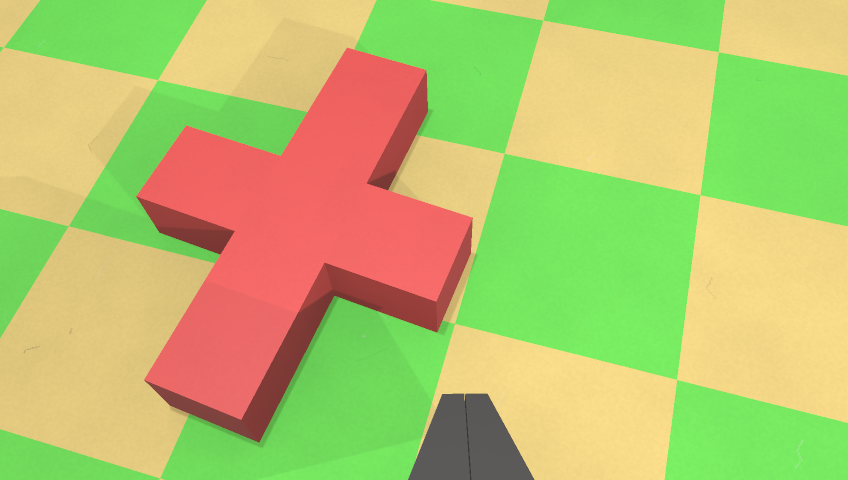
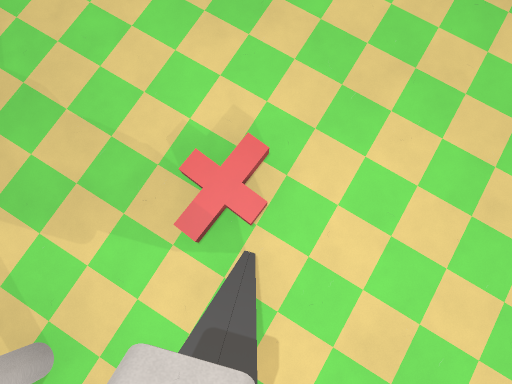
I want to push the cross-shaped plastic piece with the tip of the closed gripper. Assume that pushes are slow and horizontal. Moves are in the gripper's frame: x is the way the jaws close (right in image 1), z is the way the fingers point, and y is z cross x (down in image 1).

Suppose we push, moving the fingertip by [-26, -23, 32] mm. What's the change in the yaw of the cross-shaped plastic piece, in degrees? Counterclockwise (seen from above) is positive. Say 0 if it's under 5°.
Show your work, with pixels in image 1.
The push goes from [464, 424] to [340, 248].
In image 1, it goes mostly up.
The center of mass is at [307, 225]. Projected to the push's height, it's at [304, 217].
The push's line passes right of the center of mass.
Pushing up, right of the center of mass, turns it counterclockwise.
Answer: 10

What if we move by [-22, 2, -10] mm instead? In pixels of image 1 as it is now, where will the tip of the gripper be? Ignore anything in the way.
[346, 468]

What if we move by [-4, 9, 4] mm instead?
[446, 447]
